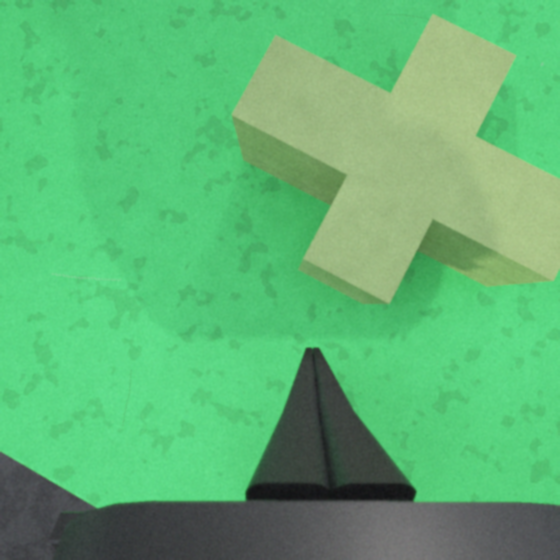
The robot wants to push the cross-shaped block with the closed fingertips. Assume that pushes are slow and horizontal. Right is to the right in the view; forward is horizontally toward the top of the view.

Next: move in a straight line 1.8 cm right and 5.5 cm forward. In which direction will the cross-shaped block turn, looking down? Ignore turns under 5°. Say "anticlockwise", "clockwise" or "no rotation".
clockwise
